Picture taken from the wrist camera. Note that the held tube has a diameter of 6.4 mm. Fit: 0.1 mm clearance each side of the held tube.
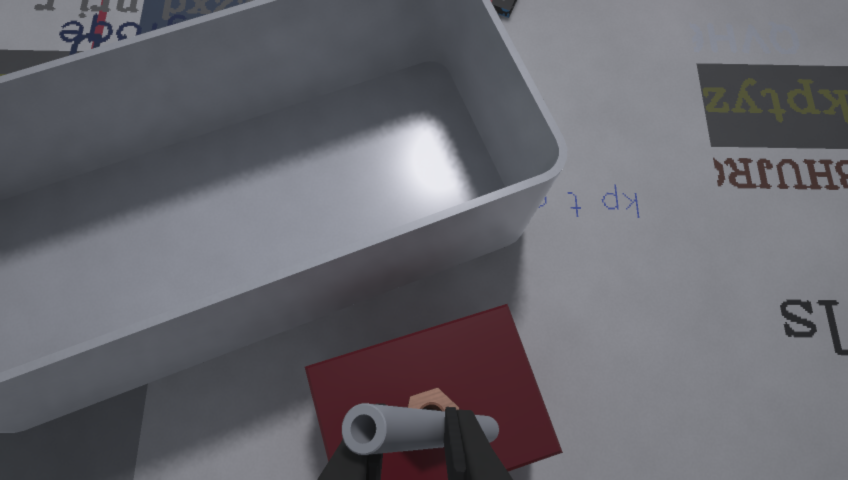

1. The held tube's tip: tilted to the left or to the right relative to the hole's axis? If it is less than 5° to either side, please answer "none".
right
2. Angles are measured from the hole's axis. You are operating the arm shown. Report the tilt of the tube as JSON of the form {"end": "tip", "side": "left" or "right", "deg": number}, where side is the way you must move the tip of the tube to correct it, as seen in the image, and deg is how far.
{"end": "tip", "side": "left", "deg": 20}
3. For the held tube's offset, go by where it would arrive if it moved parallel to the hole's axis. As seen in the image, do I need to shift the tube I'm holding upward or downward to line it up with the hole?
upward
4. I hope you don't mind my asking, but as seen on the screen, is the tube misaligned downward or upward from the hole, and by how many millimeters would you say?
Downward, 3.2 mm
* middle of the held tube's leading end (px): (486, 429)
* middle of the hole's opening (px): (431, 416)
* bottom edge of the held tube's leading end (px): (486, 442)
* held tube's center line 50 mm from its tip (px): (423, 429)
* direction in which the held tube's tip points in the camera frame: [0.33, 0.29, 0.90]
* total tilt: 20°
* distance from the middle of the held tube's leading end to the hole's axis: 13.3 mm
